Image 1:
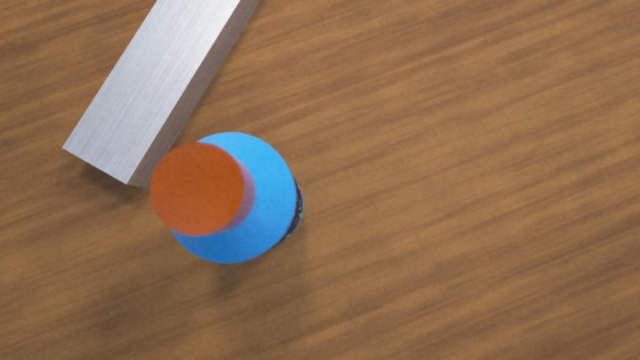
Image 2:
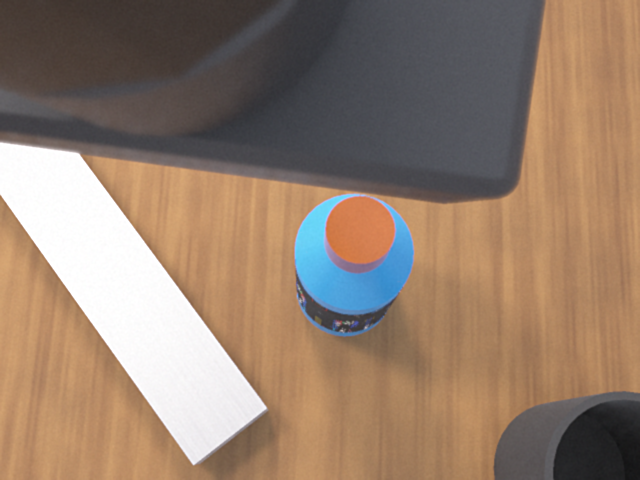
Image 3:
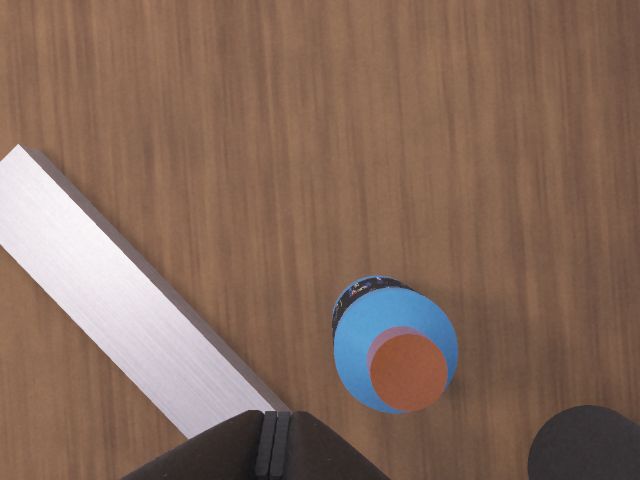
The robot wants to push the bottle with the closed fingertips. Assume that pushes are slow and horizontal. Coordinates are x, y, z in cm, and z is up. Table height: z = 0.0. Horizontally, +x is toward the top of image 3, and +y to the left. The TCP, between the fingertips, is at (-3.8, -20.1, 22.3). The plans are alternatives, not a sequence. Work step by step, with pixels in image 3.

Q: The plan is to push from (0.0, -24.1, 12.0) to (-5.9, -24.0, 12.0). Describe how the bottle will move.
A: Center of mass: (387, 337)
Path: (408, 229) to (405, 390)
The push is 12.0 cm up, and the edge of the base is 2.6 cm past the center of mass.
Tipping takes table friction over about 0.2, and most tables have more.
Answer: It starts to tip over.

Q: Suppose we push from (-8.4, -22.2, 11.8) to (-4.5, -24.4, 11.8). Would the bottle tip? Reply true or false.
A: Center of mass: (387, 337)
Path: (358, 455) to (416, 352)
The push is 11.8 cm up, and the edge of the base is 2.6 cm past the center of mass.
Tipping takes table friction over about 0.2, and most tables have more.
Answer: true
